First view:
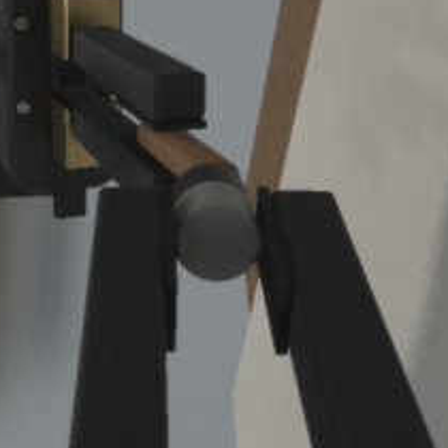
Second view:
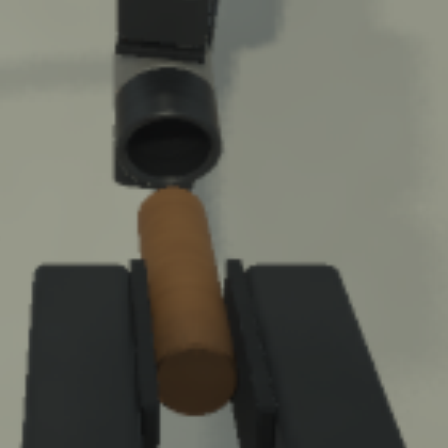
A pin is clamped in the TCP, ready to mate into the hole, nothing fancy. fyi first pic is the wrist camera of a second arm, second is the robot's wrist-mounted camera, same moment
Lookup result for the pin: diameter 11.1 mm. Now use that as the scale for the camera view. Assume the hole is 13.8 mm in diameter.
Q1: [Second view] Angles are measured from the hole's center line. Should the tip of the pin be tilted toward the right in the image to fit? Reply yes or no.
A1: yes

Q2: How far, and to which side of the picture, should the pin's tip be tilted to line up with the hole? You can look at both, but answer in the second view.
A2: 2° to the right

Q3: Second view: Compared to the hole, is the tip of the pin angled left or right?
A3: Left.

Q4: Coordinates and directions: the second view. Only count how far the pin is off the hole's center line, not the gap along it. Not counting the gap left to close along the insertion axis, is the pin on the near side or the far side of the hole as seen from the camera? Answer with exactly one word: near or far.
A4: far

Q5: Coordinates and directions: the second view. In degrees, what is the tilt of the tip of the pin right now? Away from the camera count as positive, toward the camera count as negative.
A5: +20°
